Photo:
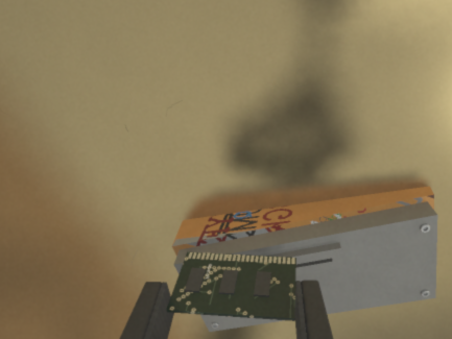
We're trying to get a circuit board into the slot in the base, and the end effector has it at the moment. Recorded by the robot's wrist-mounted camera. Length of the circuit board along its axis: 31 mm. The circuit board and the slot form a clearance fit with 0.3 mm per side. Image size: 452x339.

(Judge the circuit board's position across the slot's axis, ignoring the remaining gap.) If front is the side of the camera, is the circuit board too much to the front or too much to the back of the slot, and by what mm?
Too much to the front, 11.2 mm.
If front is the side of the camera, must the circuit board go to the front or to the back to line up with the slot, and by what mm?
To the back, 11.2 mm.
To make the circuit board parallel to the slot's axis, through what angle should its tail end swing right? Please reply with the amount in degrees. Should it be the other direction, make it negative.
+4
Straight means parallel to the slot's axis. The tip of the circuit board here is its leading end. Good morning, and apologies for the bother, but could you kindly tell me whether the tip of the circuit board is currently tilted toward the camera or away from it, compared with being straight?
Toward
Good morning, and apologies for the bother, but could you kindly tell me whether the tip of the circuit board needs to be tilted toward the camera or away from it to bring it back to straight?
Away
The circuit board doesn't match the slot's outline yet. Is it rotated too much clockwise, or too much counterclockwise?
It's rotated too much clockwise.
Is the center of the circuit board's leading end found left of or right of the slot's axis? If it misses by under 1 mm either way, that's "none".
left
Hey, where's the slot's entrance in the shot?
(280, 268)
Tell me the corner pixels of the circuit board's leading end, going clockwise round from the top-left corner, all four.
(188, 251), (295, 257), (295, 259), (188, 254)
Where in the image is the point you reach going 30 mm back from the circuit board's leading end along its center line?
(229, 313)
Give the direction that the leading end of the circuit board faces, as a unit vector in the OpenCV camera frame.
[0.10, -0.65, 0.75]
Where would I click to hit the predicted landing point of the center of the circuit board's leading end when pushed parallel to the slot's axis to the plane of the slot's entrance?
(241, 248)
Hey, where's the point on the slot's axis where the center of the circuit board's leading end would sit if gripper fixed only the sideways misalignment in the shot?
(280, 276)
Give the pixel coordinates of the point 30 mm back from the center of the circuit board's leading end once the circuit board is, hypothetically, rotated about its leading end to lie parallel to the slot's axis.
(234, 307)
